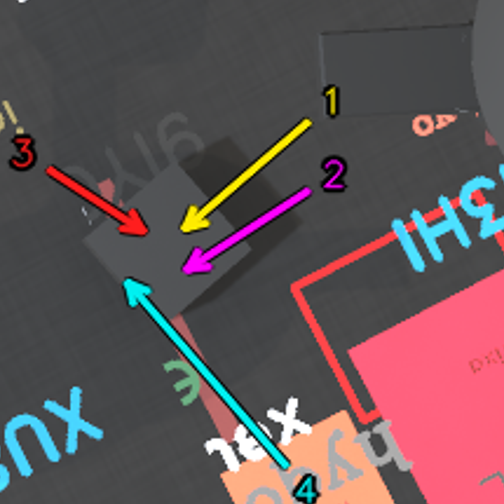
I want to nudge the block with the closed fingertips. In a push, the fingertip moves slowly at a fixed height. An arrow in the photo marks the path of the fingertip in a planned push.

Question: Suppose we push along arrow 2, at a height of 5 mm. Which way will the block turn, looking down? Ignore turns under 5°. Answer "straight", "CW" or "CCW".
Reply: CW

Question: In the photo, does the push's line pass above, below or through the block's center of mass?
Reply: Below it

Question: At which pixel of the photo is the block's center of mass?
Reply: (165, 245)

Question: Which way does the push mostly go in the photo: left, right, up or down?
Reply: left

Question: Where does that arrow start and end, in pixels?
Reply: From (307, 191) to (187, 269)
